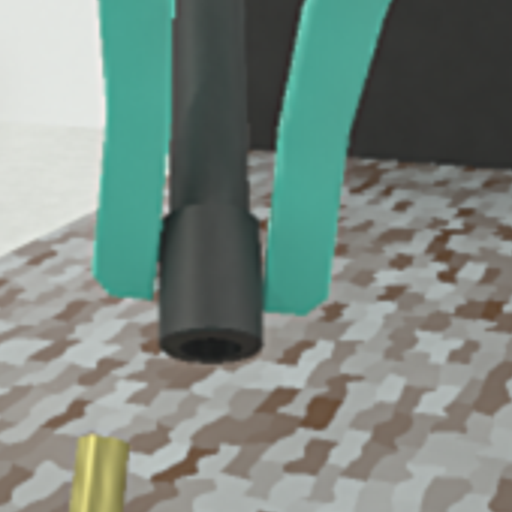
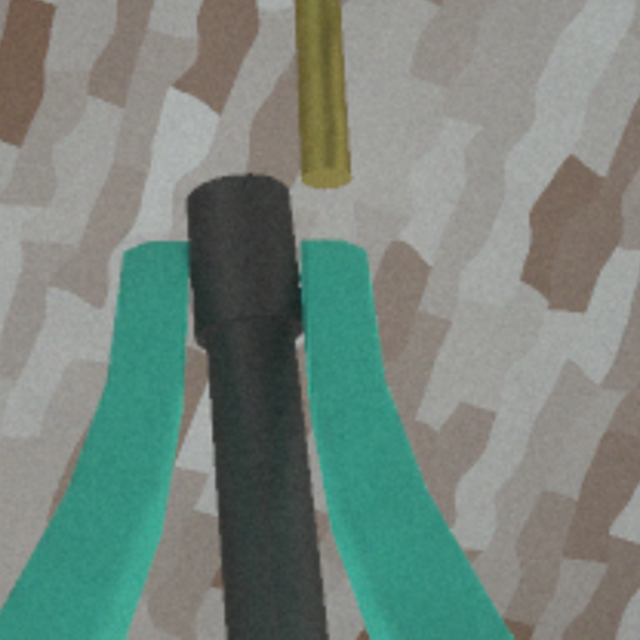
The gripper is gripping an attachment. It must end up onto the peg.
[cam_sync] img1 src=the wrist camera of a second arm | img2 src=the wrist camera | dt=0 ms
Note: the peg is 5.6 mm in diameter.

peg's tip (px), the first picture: (103, 443)
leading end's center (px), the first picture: (210, 348)
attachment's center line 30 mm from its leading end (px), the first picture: (207, 79)
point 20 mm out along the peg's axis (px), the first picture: (123, 266)
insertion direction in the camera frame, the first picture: [-0.12, 0.91, -0.40]
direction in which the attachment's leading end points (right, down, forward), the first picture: [-0.04, 0.91, -0.40]
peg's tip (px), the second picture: (326, 178)
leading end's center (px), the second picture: (237, 194)
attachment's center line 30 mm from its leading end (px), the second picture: (269, 552)
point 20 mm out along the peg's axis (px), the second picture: (336, 377)
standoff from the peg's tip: 7.0 mm
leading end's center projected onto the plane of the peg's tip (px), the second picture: (237, 126)
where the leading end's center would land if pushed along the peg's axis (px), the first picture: (205, 418)
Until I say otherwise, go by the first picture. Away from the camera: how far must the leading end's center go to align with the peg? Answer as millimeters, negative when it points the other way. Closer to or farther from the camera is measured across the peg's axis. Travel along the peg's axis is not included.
12.9
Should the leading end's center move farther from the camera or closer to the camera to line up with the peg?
farther
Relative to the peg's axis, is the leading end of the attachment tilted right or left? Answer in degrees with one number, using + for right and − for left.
5
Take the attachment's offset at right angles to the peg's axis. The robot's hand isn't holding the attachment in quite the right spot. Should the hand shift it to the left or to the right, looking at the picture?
It should shift it to the left.
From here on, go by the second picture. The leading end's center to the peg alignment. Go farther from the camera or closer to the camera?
farther
